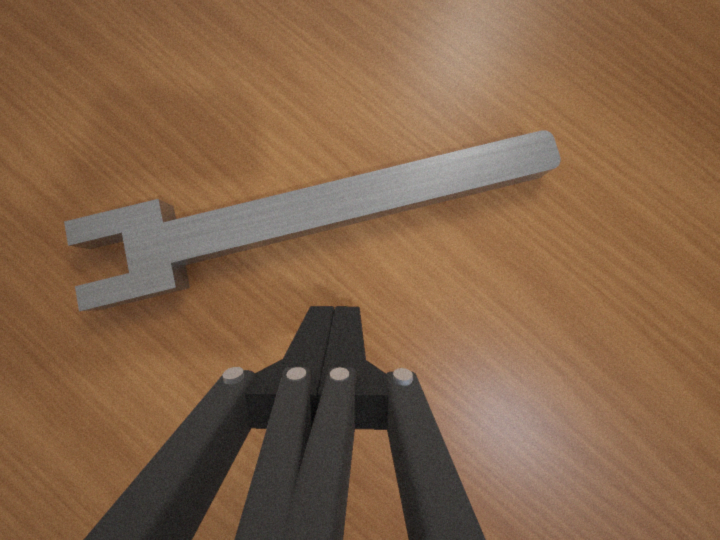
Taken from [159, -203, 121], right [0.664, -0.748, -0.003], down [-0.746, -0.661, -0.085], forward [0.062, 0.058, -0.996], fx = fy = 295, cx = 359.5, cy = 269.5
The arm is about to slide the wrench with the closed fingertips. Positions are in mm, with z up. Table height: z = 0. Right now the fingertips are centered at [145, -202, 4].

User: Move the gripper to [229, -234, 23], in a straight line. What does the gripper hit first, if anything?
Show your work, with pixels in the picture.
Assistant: Path of the gripper's tip: [334, 318] to [567, 200]
Height above the table: 4 mm to 23 mm
Nothing is in the way.
Answer: Nothing

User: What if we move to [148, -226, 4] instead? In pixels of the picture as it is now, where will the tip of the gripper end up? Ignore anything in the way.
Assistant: [387, 355]
